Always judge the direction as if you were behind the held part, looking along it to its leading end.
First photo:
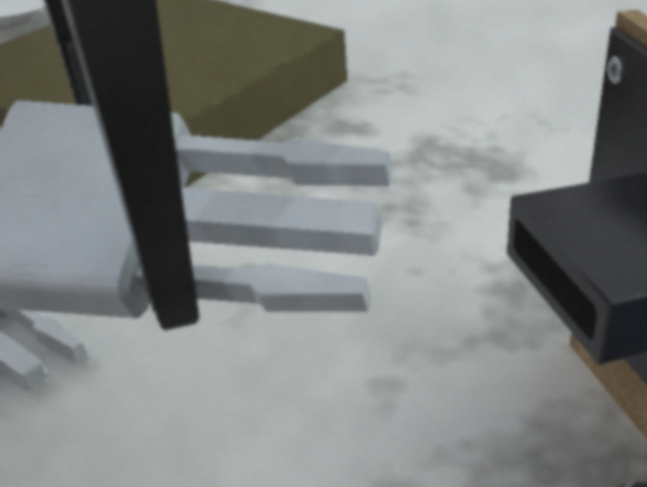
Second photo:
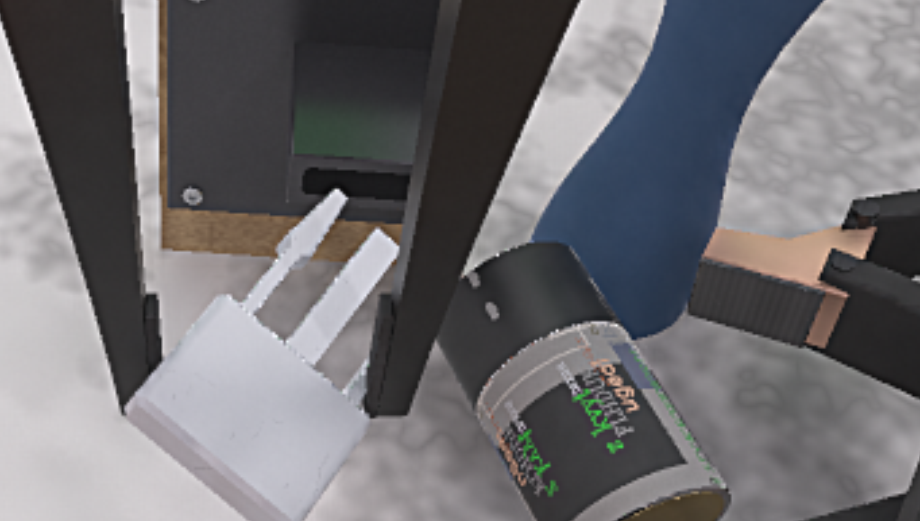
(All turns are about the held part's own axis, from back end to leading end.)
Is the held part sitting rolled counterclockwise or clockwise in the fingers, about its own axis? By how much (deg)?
Clockwise, 25 deg

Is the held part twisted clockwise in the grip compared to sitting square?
Yes
